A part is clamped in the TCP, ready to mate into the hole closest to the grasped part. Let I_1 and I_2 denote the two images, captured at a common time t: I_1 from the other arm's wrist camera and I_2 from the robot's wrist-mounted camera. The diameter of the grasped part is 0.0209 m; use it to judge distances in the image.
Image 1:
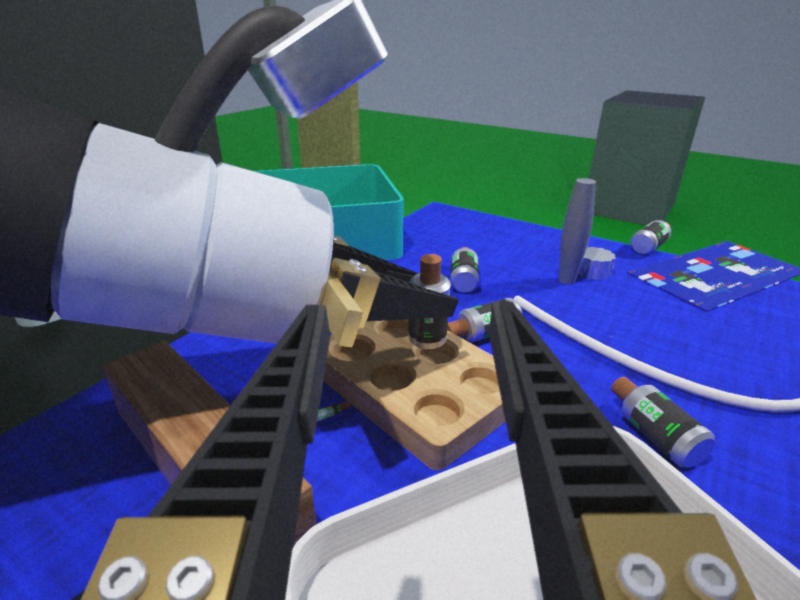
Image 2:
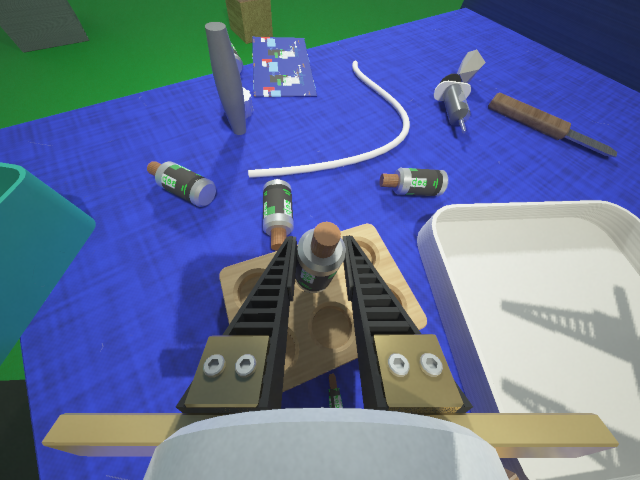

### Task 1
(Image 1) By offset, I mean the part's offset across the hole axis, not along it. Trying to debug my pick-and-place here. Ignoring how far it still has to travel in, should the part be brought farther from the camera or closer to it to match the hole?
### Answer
Farther
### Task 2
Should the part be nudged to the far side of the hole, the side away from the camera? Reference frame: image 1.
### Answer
Yes
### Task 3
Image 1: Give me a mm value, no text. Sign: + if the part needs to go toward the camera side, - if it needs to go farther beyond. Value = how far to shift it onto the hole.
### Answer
-2.8
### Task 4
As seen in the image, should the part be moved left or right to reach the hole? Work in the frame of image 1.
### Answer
Right
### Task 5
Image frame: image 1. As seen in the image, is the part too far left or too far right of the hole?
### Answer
Too far left
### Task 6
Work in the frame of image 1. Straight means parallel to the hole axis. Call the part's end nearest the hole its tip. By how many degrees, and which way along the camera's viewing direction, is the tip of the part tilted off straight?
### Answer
3° away from the camera
